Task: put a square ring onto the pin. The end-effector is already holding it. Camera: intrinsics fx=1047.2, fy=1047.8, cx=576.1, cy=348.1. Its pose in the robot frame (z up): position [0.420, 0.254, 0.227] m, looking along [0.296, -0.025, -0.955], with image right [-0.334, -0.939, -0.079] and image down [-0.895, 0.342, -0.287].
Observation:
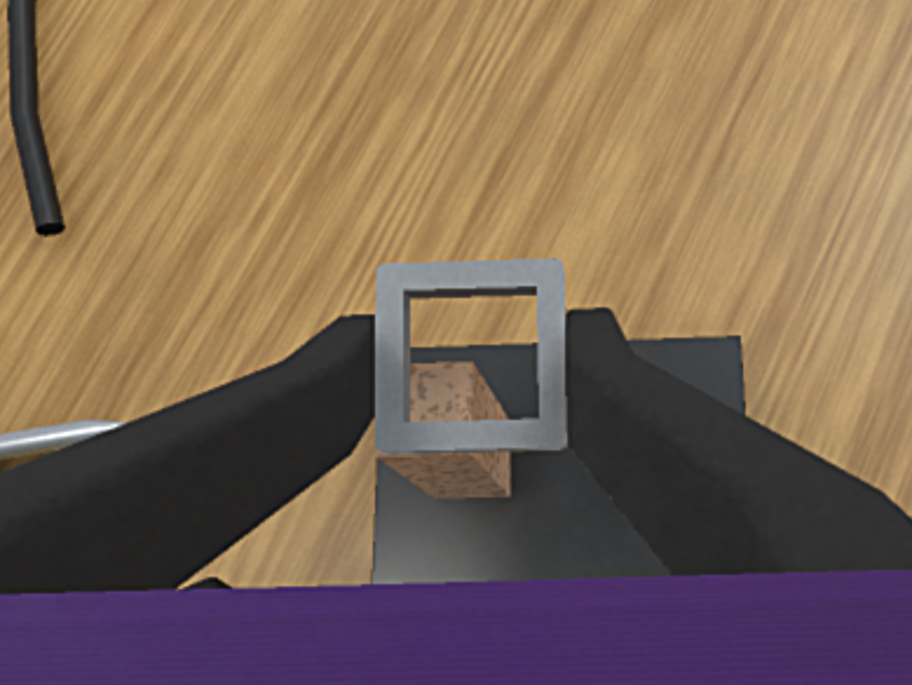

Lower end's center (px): x=475, y=360
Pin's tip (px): x=422, y=406
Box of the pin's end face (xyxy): [385, 370, 458, 442]
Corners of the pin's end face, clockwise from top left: x=388, y=372, x=458, y=370, x=457, y=440, x=385, y=442
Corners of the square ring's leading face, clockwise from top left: x=383, y=273, x=564, y=268, x=569, y=449, x=383, y=455
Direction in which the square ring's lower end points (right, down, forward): [0.01, 0.17, 0.99]
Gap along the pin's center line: 10.1 mm
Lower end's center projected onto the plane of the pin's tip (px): x=485, y=376
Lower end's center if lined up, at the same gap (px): x=408, y=391
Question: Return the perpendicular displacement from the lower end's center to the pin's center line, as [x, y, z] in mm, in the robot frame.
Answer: [-1.1, 11.7, 0.0]
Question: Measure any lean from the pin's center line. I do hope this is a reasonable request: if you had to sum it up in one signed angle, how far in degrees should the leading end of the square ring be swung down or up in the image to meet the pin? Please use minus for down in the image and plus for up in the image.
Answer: -6.8°
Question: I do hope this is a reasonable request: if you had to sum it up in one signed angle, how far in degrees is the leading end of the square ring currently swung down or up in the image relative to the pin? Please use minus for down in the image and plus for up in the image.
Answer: +6.8°
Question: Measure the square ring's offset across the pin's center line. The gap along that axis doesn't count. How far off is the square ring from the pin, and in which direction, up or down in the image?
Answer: 4.9 mm up
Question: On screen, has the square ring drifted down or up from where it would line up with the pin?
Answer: Up
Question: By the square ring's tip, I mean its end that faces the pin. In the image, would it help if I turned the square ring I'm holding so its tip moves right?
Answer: Yes
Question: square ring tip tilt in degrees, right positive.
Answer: -4.0
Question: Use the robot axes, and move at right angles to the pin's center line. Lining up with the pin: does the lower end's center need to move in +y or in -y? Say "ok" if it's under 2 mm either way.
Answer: +y
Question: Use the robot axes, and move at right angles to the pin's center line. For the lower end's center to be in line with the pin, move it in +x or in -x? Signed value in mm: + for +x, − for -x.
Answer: -1.1
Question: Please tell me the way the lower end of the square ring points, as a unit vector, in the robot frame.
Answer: [0.14, 0.03, -0.99]
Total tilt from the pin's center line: 7.9°
